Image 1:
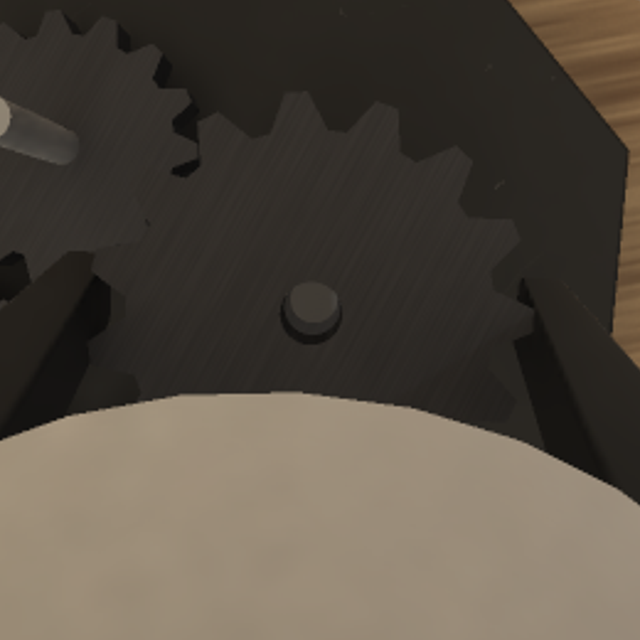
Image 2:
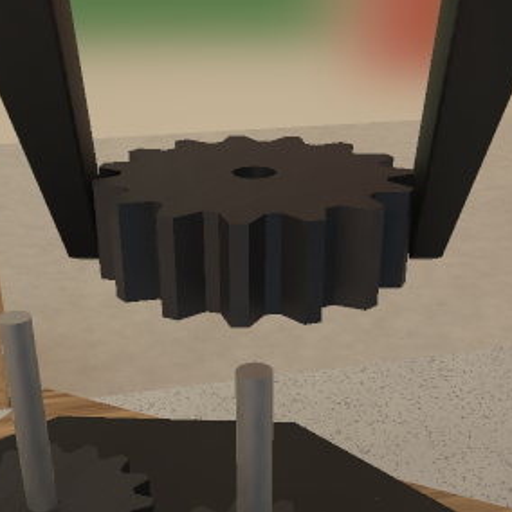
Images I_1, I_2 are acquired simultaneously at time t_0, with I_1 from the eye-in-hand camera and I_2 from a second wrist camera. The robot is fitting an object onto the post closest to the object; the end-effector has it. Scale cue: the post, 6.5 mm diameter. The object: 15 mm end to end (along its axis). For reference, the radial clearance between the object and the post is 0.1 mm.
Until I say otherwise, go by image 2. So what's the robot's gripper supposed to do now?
It's lined up and straight, so slide it straight on.
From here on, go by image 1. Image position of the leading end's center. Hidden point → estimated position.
(312, 306)
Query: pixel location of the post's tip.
(314, 299)
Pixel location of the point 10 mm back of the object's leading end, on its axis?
(311, 311)
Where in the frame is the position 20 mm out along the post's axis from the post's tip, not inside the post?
(312, 306)
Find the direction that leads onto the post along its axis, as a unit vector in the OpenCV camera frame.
[-0.03, 0.08, 1.00]
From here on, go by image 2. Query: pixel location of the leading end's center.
(254, 263)
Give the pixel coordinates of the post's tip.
(254, 371)
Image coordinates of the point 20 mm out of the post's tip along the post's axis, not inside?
(254, 260)
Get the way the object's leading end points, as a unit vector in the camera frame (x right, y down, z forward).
[0.00, 0.87, 0.50]
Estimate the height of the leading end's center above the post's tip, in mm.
20 mm
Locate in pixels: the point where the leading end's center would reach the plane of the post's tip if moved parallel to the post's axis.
(254, 371)
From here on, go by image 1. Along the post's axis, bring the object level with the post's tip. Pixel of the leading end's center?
(314, 299)
